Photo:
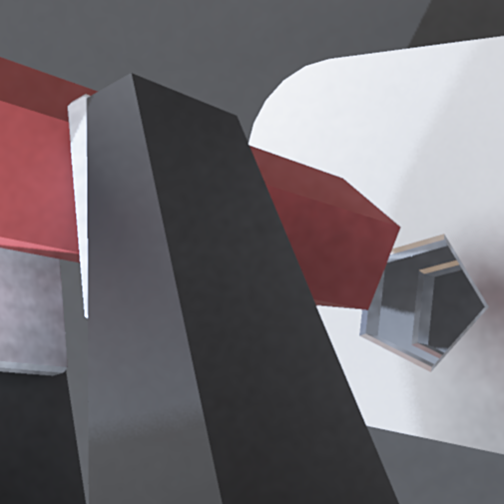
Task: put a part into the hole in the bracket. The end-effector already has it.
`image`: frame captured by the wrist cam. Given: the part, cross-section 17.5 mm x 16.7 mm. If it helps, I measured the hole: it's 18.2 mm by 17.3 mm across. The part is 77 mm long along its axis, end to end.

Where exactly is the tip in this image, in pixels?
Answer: (336, 248)
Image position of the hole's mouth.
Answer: (416, 300)
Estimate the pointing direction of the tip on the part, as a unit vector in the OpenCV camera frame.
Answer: [0.76, 0.18, 0.62]
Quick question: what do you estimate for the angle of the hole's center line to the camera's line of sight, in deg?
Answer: 28
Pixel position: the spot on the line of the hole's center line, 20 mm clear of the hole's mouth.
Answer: (340, 282)
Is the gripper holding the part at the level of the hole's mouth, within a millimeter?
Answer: No
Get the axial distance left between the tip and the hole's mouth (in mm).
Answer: 22.2
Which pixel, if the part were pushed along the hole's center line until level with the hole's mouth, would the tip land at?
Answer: (420, 272)
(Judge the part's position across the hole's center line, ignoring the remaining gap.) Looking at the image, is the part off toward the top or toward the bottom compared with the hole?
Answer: It's off toward the top of the image.
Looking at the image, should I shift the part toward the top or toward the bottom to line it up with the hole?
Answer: Shift it toward the bottom of the image.
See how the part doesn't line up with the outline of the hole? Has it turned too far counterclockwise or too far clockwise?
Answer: counterclockwise
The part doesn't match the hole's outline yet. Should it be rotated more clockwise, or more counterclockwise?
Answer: It should be rotated more clockwise.
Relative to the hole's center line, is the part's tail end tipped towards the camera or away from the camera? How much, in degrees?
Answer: 2° away
